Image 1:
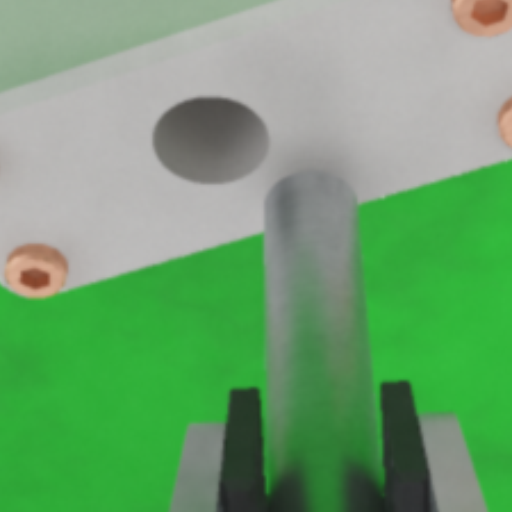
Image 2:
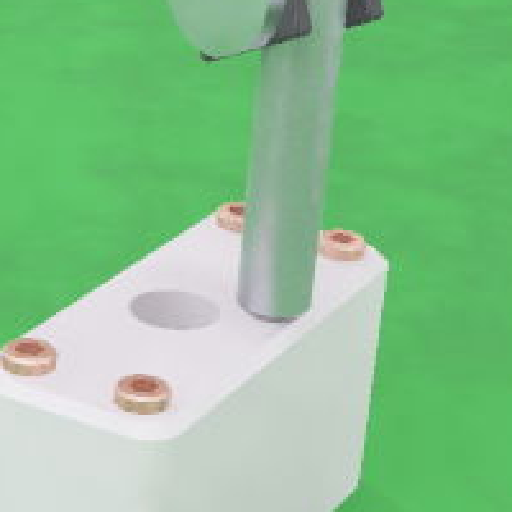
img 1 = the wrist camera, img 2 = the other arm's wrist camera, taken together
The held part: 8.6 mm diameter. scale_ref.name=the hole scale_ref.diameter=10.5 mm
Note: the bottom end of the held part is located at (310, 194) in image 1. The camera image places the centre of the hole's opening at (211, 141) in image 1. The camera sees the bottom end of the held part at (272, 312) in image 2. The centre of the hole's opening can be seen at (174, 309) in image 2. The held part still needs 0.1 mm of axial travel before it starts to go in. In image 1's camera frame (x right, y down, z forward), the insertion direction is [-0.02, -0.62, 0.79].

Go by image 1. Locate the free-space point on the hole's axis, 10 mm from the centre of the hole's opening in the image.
(208, 220)

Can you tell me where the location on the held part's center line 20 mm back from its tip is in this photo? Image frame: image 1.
(318, 366)

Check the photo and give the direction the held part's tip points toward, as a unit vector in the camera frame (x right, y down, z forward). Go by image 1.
[-0.02, -0.62, 0.79]

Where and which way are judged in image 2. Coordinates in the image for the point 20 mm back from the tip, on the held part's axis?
(290, 146)

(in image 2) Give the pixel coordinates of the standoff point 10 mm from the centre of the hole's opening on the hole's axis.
(181, 227)

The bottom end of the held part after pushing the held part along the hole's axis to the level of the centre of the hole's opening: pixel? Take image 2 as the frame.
(271, 313)

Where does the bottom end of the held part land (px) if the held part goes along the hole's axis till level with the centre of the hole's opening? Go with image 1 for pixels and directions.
(310, 193)

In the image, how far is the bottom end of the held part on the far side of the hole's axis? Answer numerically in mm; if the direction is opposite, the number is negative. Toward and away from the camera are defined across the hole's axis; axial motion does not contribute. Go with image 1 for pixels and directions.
+6.5

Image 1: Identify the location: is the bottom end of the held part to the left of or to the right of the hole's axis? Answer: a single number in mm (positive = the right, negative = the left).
+9.0

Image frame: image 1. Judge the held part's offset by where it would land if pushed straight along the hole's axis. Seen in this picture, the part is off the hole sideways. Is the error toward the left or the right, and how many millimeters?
Toward the right, 9.0 mm

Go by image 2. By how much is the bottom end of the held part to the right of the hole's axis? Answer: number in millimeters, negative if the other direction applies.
+11.0

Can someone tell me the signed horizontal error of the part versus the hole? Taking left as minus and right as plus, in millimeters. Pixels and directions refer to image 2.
+11.0 mm

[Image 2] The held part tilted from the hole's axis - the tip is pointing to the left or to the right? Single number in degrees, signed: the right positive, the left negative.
0
